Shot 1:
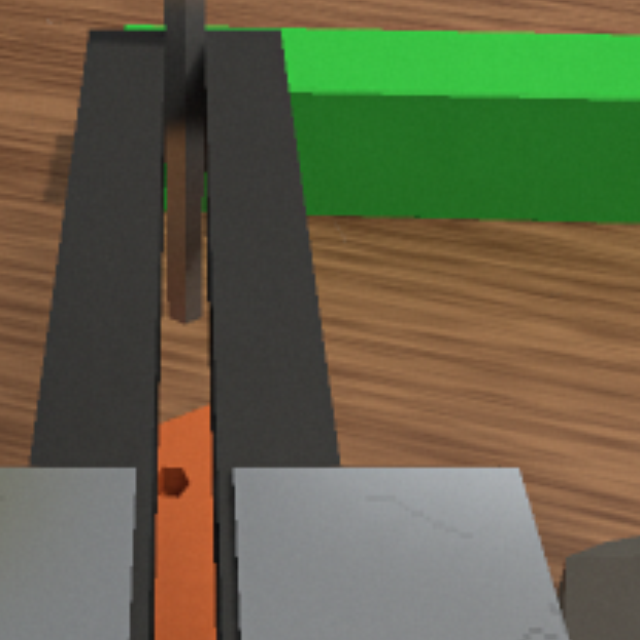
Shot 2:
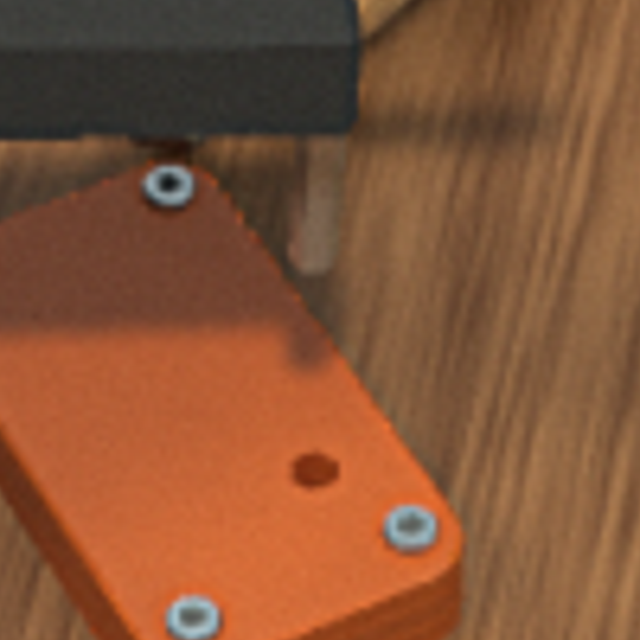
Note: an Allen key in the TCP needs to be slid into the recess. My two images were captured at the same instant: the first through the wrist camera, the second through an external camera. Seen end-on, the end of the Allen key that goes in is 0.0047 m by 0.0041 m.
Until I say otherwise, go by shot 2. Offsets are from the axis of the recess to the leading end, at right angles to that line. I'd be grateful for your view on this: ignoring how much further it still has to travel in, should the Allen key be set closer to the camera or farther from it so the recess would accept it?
farther
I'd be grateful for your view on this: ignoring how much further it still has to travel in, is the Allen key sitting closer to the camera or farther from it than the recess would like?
closer
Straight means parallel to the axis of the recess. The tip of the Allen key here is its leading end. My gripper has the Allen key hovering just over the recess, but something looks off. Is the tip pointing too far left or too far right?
Too far left.
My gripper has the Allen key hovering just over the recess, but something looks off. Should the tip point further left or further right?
Further right.
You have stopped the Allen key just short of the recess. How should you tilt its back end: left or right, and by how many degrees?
Left, 3°
